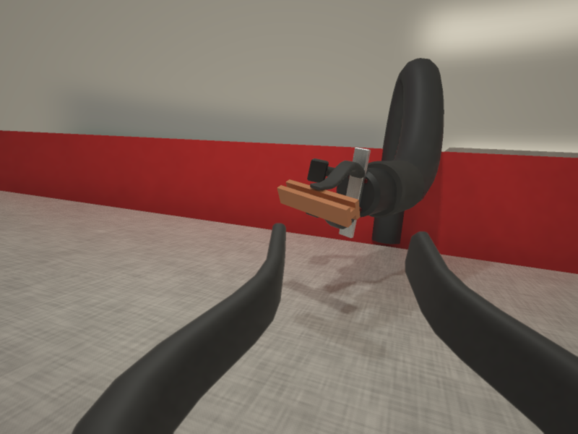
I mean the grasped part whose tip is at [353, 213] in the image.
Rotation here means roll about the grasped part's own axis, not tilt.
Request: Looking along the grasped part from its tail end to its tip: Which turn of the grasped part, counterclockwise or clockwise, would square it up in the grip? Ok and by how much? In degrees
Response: counterclockwise, 25°
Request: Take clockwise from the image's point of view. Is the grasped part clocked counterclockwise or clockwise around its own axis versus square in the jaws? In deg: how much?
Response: counterclockwise, 25°
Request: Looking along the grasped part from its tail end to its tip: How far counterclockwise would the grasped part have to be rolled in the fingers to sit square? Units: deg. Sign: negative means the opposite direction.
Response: 25
